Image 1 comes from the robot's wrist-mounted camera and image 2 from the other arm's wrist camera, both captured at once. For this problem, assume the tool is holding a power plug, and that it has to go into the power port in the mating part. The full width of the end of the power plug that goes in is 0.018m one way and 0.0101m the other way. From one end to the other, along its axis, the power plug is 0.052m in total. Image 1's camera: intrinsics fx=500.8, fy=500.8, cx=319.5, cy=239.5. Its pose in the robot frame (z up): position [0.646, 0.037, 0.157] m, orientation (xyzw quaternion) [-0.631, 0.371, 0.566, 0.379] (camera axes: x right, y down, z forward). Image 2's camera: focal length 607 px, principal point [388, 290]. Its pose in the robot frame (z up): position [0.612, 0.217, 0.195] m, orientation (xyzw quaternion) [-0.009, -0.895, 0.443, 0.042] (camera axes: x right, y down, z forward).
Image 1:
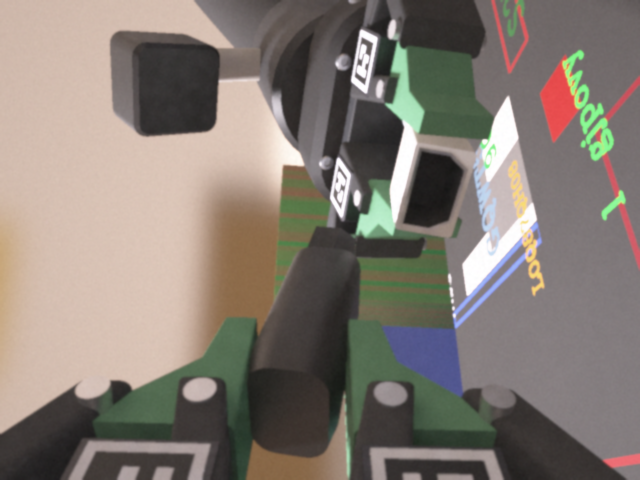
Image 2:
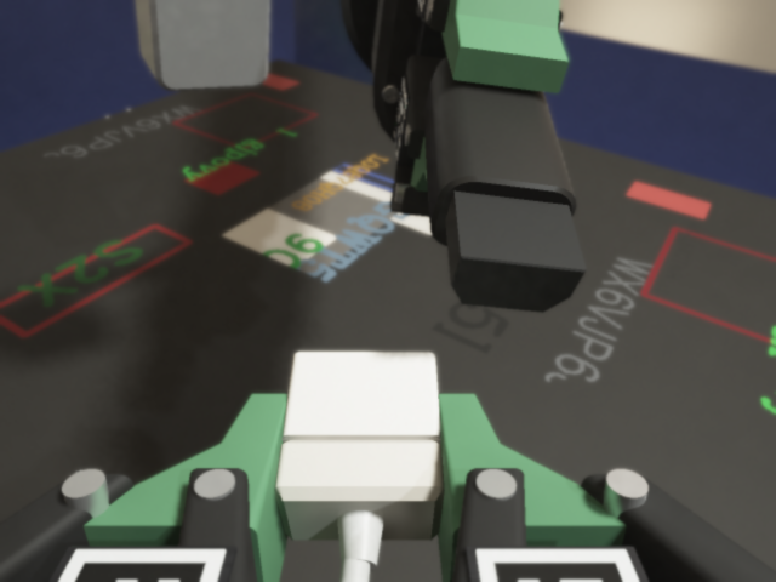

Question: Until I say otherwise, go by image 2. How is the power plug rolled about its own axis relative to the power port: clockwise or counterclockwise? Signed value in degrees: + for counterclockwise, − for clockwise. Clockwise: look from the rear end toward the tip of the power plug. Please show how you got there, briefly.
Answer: Across its tip, its midline runs from [452, 281] to [573, 294]
Matched to the power port, that would run from [450, 287] to [576, 288]
So it's rolled about 9° counterclockwise
Final answer: 9
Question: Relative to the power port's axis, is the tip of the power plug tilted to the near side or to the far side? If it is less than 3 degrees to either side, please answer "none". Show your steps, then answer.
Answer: Tip at [513, 287]
50 mm back along its center line: [480, 95]
If it were straight, that would be at [476, 119]
The difference has a component of 23.8 px to the near side
At about 4.64 px/mm, that's 23.8 / 4.64 = 5.1 mm
Its rear end leans asin(5.1 / 50) = 6° that way, so its tip points to the far side
Final answer: far side
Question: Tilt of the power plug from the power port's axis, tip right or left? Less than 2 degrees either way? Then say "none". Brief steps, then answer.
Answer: Tip at [513, 287]
50 mm back along its center line: [480, 95]
If it were straight, that would be at [476, 119]
The difference has a component of 4.1 px right
At about 5.05 px/mm, that's 4.1 / 5.05 = 0.8 mm
Its rear end leans asin(0.8 / 50) = 1° that way, so its tip points left
Final answer: none
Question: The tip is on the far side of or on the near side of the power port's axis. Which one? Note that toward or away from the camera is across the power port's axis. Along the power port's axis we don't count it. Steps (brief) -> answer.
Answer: Image 2: tip at [513, 287], power port at [365, 380]
Image 1: tip at [335, 259], power port at [434, 192]
Let g be the gap along the axis, d the offset away from image 2's camera, and s the offset to the right in image 2
s ≈ 23.6 mm
In image 2 it looks 13.8 mm out along the axis: 0.79 g - 0.61 d + 0.09 s = 13.8
In image 1 it looks 8.1 mm out along the axis: 0.41 g + 0.55 d + 0.73 s = 8.1
Solving: g = 1.2 mm, d = -17.5 mm
Final answer: near side
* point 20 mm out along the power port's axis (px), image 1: [446, 230]
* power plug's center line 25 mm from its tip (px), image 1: [318, 316]
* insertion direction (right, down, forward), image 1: [0.07, -0.47, 0.88]
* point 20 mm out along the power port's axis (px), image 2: [368, 296]
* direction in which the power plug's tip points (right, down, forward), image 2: [-0.01, 0.76, -0.65]
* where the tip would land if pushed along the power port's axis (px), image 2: [514, 293]
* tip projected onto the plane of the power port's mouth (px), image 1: [336, 256]
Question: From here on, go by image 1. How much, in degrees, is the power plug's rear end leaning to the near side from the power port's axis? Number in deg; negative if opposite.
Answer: 1
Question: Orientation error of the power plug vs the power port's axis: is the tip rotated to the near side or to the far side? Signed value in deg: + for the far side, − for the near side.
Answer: 1
